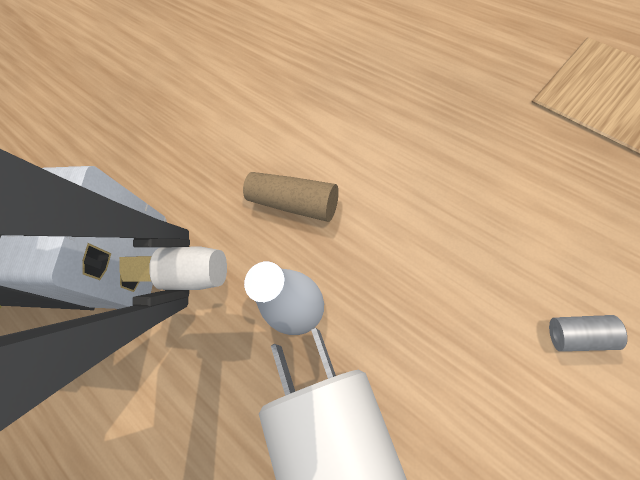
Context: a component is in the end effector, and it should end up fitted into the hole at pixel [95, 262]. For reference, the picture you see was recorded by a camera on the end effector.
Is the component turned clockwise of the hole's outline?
No.

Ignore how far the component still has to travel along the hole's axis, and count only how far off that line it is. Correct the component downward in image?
No

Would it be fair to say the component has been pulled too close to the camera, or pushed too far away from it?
pushed

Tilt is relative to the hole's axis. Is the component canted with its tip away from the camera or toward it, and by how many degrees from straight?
Tip away from the camera, 3.3°
